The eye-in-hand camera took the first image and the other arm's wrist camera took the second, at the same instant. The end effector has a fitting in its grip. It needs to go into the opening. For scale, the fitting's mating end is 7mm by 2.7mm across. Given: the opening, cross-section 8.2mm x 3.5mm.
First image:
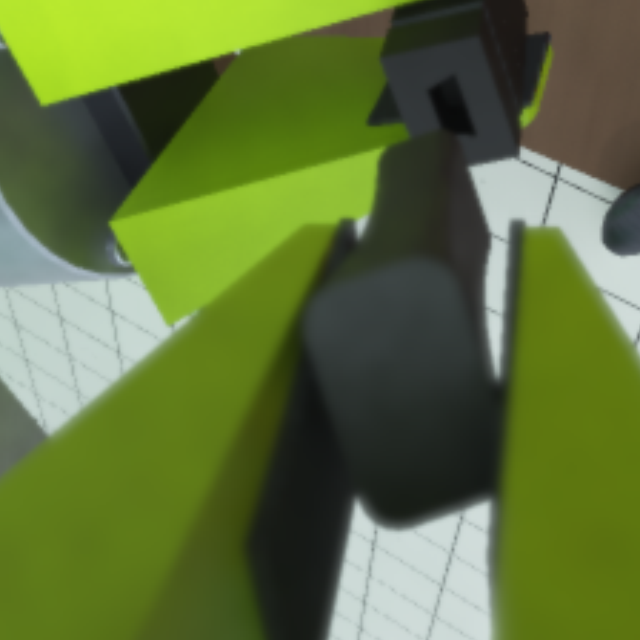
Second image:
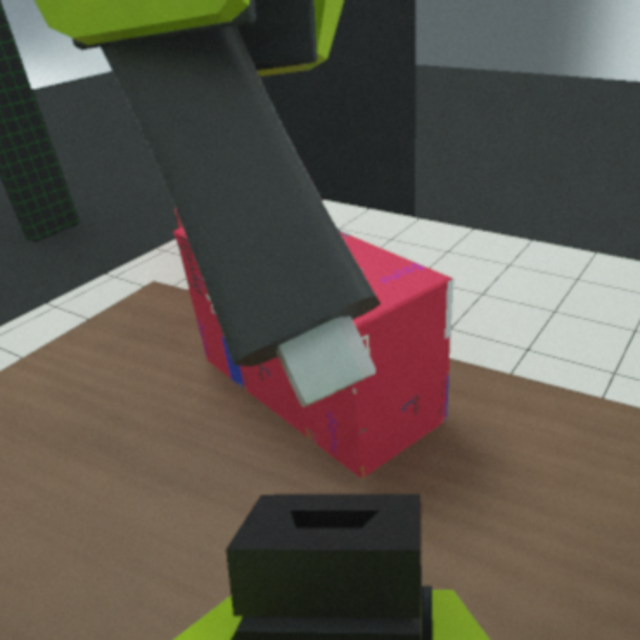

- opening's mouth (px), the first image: x=450, y=108
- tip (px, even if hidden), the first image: x=436, y=190
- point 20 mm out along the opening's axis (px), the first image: x=428, y=239
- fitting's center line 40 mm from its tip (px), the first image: x=415, y=348
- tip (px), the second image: x=337, y=390
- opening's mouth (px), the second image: x=331, y=519
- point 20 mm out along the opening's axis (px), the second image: x=317, y=288
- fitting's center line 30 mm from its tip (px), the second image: x=180, y=56
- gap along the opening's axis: 11.8 mm
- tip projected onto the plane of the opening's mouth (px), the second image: x=344, y=522
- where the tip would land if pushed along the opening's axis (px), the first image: x=448, y=118
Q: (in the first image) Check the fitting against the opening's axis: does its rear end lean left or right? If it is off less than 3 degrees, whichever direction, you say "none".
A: none
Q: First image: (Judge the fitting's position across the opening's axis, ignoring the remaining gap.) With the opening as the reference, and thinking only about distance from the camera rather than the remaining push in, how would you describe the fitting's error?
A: Further from the camera than the target
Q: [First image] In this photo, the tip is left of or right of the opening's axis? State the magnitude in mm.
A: 0.0 mm
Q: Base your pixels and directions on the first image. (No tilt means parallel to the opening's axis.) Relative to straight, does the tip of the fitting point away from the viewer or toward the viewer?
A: away
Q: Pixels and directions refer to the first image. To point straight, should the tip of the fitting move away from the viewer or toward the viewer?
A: toward
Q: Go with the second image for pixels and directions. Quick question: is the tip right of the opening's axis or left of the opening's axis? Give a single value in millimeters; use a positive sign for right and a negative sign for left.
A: 1.1
